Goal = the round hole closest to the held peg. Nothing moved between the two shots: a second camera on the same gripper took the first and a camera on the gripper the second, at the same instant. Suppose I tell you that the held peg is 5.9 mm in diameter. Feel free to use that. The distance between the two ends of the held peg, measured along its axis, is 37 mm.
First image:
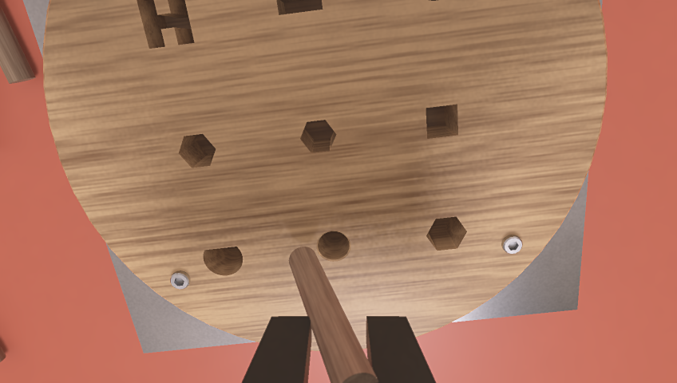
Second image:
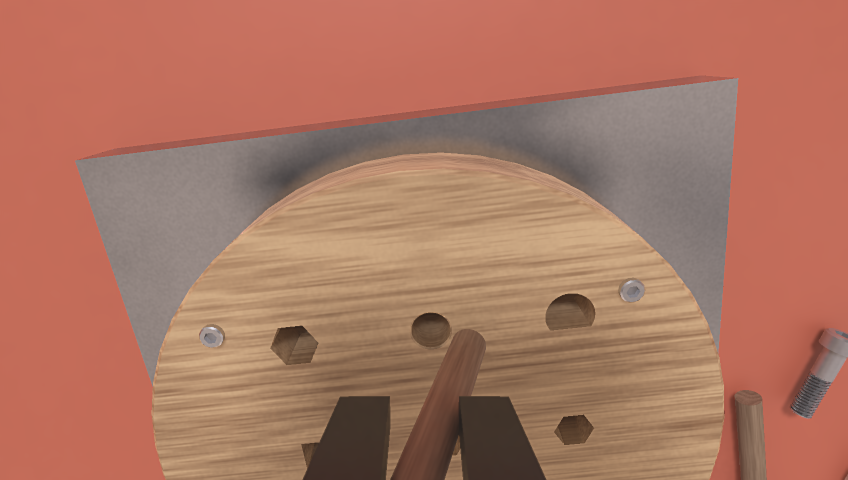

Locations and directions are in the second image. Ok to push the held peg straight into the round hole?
Not yet. Swing the held peg's tail end 16 degrees right, pivoting on its tip. Move the held peg 6.5 mm left. Then guide it straight in.
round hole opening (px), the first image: [333, 246]
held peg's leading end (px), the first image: [302, 259]
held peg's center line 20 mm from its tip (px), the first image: [325, 314]
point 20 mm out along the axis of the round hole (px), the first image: [332, 298]
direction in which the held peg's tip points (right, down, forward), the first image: [-0.27, -0.31, 0.91]
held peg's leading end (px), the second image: [469, 344]
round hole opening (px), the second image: [430, 330]
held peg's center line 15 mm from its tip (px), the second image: [448, 397]
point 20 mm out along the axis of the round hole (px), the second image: [432, 399]
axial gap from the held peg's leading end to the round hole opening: 5.2 mm
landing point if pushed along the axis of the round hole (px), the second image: [466, 329]
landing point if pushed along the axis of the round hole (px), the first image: [304, 247]
